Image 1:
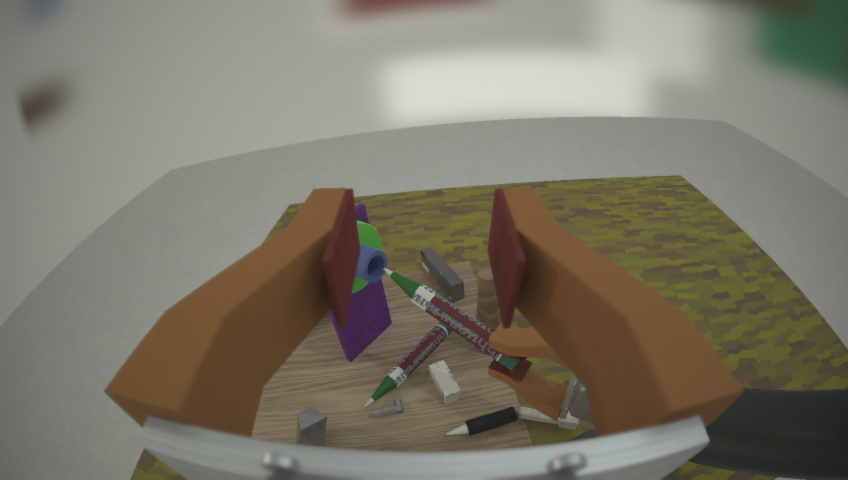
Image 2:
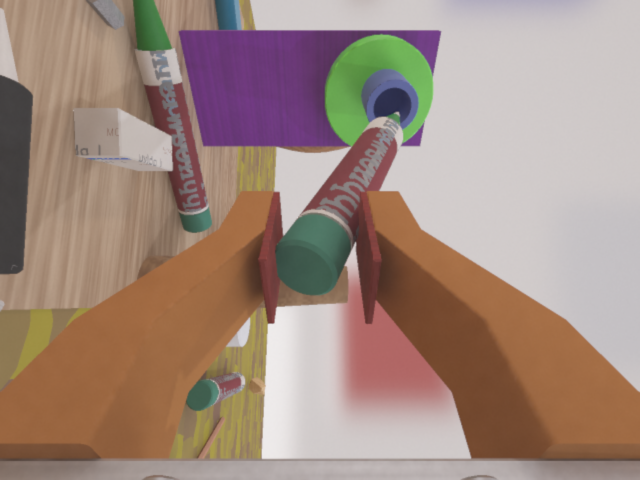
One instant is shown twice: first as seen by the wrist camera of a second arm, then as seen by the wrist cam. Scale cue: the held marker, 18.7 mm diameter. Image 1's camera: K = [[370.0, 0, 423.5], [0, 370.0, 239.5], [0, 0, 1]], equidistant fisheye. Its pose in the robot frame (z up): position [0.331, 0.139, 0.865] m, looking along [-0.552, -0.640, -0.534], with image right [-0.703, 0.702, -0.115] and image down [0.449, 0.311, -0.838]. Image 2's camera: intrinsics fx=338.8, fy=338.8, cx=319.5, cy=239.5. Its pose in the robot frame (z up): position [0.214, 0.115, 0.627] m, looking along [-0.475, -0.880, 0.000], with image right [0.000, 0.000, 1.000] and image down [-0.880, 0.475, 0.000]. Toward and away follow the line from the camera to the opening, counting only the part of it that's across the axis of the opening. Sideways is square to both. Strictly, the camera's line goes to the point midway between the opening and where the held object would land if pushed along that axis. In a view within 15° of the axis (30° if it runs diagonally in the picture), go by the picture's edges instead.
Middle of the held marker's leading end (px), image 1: [383, 268]
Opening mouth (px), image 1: [376, 267]
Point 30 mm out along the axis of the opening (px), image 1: [401, 276]
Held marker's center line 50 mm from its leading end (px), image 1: [428, 299]
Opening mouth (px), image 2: [392, 107]
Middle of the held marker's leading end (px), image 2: [397, 113]
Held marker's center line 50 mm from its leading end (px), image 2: [378, 144]
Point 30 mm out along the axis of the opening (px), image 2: [402, 124]
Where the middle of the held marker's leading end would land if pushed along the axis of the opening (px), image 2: [394, 108]
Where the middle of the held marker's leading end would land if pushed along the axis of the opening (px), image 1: [376, 265]
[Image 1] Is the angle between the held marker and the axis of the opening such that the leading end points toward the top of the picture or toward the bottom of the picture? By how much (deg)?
Up, 13°
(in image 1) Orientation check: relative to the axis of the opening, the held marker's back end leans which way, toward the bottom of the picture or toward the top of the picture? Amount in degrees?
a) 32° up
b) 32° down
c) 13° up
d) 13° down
d
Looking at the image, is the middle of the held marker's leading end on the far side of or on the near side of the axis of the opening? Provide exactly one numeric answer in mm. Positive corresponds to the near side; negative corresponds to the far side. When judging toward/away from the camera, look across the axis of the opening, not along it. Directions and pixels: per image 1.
+1
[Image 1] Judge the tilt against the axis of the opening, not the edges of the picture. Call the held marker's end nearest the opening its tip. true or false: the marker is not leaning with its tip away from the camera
true
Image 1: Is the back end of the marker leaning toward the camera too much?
No
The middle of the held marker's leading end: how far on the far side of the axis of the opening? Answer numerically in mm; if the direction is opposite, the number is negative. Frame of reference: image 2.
+1
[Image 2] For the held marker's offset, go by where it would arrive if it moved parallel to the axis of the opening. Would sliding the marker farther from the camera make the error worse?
Yes
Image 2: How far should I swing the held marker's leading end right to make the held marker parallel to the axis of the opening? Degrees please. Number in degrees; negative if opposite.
-16
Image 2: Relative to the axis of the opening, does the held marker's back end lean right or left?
Left
